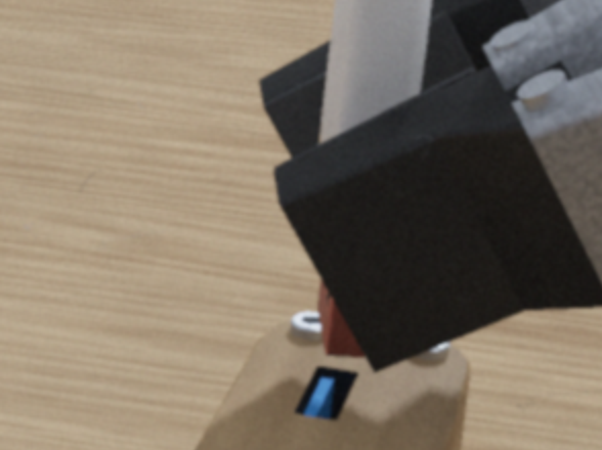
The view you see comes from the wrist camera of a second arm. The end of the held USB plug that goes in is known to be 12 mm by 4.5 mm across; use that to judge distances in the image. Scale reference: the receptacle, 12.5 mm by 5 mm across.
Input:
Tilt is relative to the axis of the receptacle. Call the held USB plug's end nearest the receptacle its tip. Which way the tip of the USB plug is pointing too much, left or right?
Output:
It points too much to the left.

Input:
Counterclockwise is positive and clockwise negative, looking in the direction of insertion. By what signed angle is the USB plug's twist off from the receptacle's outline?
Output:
+17°

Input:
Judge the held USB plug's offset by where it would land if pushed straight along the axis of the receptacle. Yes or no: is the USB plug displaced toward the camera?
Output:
No

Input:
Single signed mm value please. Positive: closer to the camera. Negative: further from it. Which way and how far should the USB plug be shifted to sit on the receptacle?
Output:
1.9

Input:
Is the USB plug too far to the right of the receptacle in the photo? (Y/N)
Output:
Y
